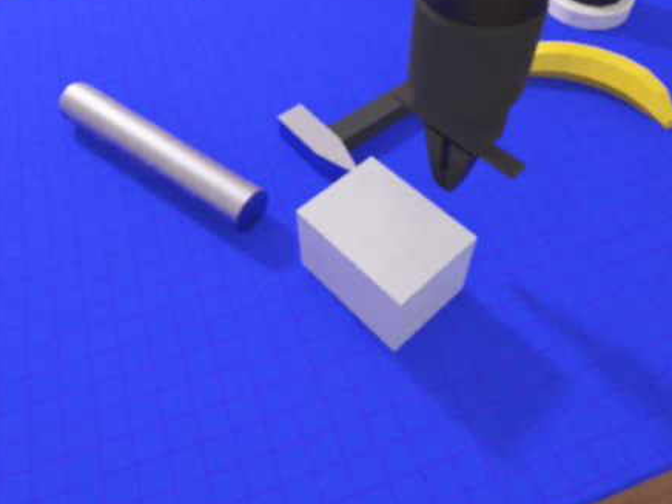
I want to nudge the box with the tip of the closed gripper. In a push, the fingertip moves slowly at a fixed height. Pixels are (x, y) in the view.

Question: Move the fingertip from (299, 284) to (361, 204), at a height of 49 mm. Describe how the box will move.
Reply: It slides, and turns clockwise by about 35° (seen from above).
